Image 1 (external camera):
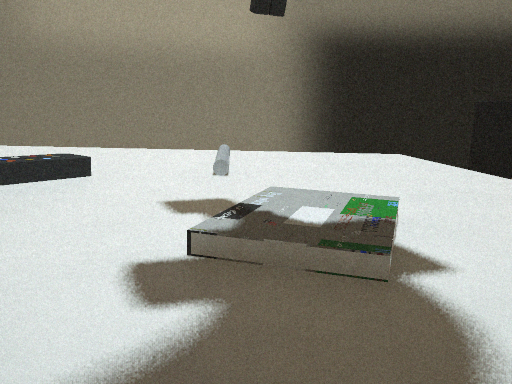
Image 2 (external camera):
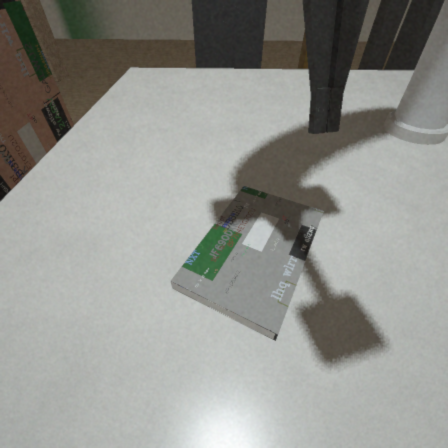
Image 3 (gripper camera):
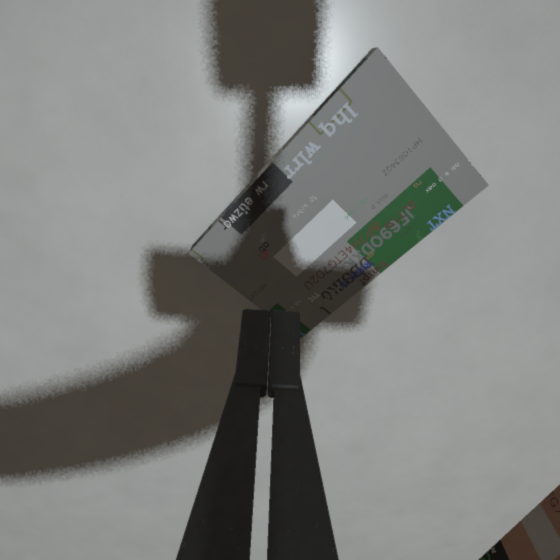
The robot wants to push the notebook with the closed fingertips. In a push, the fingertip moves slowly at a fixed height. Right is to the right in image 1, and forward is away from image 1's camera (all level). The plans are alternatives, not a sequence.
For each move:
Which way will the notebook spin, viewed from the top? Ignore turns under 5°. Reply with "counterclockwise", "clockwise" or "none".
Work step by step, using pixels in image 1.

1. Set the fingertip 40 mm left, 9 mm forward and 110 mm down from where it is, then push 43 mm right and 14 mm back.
Center of mass: [312, 220]
Path: [190, 212] to [264, 220]
Looking along the push, its line passes 18 mm right of the center of mass.
Pushing on the right turns it counterclockwise.
Answer: counterclockwise

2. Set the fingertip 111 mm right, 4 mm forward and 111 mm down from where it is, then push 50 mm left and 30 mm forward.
Center of mass: [312, 220]
Path: [452, 225] to [354, 211]
Looking along the push, its line passes 40 mm right of the center of mass.
Pushing on the right turns it counterclockwise.
Answer: counterclockwise
